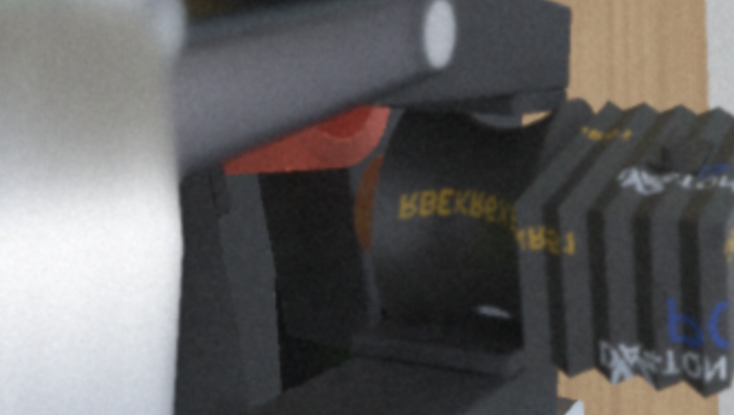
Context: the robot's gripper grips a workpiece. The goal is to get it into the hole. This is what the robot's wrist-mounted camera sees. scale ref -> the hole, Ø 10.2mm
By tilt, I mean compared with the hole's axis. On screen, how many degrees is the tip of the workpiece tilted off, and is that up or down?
8°, up
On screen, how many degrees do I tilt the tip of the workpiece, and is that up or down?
8°, down
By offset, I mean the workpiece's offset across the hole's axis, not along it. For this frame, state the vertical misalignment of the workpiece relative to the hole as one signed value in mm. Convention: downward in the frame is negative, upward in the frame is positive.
-11.8 mm
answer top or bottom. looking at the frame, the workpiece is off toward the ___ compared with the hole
bottom
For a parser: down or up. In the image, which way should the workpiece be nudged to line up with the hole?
up
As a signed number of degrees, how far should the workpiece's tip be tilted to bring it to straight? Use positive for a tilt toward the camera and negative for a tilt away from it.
-13°
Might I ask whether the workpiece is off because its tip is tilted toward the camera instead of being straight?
Yes
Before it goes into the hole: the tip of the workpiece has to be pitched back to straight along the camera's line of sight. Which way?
Away from the lens
